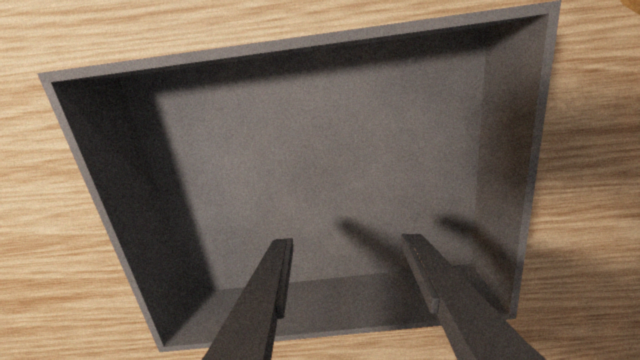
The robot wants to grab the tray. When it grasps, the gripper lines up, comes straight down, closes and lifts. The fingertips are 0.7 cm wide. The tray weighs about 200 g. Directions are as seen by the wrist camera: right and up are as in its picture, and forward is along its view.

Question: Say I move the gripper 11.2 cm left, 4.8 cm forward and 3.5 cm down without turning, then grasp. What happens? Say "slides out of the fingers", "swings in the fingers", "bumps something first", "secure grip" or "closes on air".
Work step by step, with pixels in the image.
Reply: Open fingertips: (122, 282) and (201, 279)
Their height above the table: 2.4 cm
Way in: clear.
The fingers overlap it by 2.2 cm from their tips.
Width at the pads: 0.4 cm
Once gripped, the pads press on it head-on.
Weight: about 200 g
Center of mass: (316, 189), 11.1 cm horizontally from the middle of where it's gripped
The pads can hold that.
Answer: secure grip

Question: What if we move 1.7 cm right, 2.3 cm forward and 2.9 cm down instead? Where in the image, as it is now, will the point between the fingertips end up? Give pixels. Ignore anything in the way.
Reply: (374, 287)

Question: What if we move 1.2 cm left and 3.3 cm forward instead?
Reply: (321, 229)

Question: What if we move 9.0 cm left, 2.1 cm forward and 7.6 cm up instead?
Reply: (174, 92)

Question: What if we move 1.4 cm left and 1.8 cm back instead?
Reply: (316, 250)

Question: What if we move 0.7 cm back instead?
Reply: (348, 244)

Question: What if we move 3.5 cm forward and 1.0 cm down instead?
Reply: (341, 245)

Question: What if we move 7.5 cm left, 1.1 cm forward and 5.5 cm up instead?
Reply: (195, 127)
